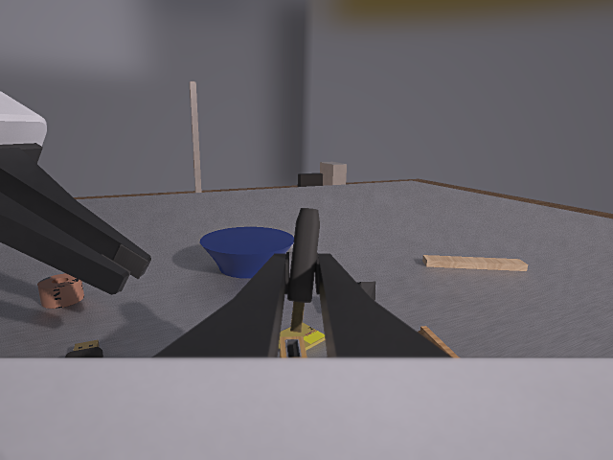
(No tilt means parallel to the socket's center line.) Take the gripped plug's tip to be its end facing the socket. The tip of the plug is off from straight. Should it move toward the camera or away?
away

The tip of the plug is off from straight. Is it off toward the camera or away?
toward

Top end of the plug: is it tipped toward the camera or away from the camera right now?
away

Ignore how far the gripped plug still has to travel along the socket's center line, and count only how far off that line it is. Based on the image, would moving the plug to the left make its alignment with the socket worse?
No

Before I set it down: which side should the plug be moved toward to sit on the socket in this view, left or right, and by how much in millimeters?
Left, 1 millimeter

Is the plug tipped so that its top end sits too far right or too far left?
right
